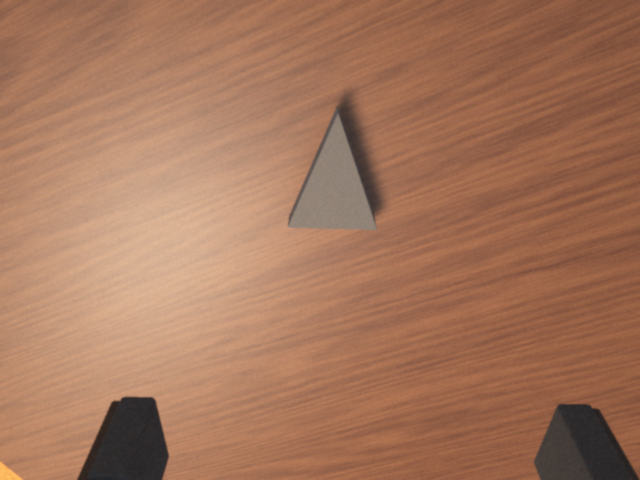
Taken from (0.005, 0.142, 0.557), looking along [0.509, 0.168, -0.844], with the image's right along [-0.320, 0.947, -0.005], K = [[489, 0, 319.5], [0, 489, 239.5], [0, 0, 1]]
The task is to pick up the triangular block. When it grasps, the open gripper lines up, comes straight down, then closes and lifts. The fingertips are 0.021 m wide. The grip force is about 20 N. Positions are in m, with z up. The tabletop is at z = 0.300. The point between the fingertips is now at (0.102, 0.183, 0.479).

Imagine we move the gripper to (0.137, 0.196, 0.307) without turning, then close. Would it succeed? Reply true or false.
true
